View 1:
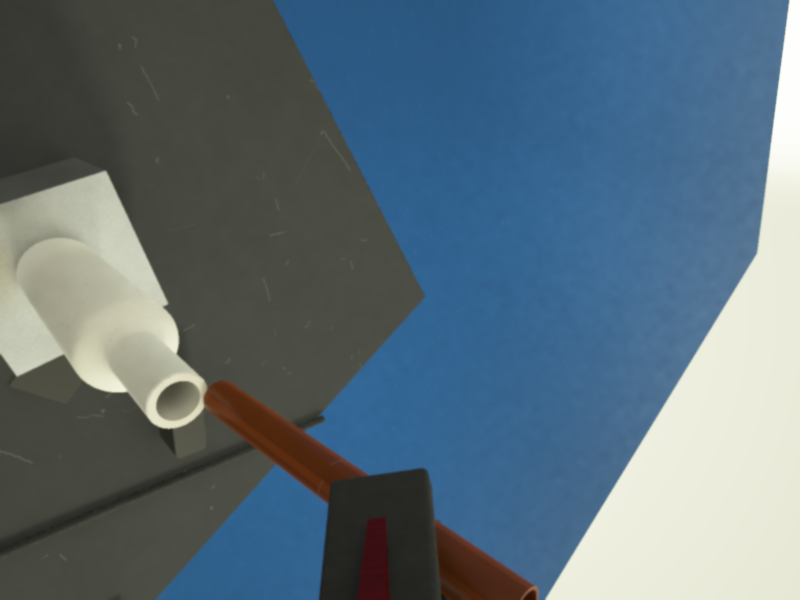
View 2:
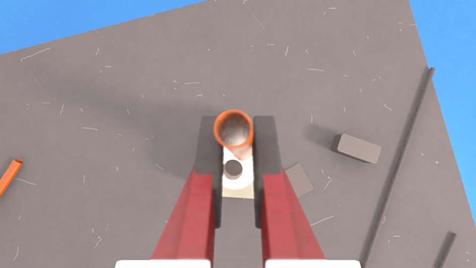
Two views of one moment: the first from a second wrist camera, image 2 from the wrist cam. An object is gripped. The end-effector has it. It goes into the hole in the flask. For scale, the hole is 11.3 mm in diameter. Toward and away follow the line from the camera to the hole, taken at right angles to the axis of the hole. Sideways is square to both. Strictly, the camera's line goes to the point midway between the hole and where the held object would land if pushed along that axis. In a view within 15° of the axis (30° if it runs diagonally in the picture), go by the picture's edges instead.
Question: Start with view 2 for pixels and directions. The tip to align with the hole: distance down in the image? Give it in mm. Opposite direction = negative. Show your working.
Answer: Tip at [243, 152], hole at [232, 169]
Gap along the axis ≈ 0.5 mm
Pushed straight in, it lands at [243, 152]
Its miss has a component of 17.1 px up in the image
Scale that way ≈ 1.86 px/mm
Offset = 17.1 / 1.86 = 9.2 mm
Answer: +9.2

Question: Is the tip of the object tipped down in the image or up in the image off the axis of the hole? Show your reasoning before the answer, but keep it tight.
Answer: Tip at [243, 152]
50 mm back along its center line: [240, 144]
If it were straight, that would be at [243, 153]
The difference has a component of 9.1 px up in the image
At about 2.63 px/mm, that's 9.1 / 2.63 = 3.5 mm
Its back end leans asin(3.5 / 50) = 4° that way, so its tip points down in the image
Answer: down

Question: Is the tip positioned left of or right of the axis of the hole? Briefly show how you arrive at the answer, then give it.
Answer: Tip at [243, 152], hole at [232, 169]
Gap along the axis ≈ 0.5 mm
Pushed straight in, it lands at [243, 152]
Its miss has a component of 11.0 px right
Scale that way ≈ 1.85 px/mm
Offset = 11.0 / 1.85 = 5.9 mm
Answer: right

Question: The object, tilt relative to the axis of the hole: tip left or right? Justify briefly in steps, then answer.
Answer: Tip at [243, 152]
50 mm back along its center line: [240, 144]
If it were straight, that would be at [243, 153]
The difference has a component of 3.7 px left
At about 2.62 px/mm, that's 3.7 / 2.62 = 1.4 mm
Its back end leans asin(1.4 / 50) = 2° that way, so its tip points right
Answer: right

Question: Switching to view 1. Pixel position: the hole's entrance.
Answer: [178, 400]

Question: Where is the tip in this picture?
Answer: [219, 396]

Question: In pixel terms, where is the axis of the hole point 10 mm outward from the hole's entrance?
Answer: [194, 418]

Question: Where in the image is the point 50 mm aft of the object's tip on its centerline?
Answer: [336, 480]

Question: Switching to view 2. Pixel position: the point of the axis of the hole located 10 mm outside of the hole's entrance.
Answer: [231, 171]

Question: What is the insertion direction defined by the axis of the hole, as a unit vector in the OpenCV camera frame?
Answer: [0.02, 0.05, 1.00]

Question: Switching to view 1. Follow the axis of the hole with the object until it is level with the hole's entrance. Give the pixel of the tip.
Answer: [218, 395]
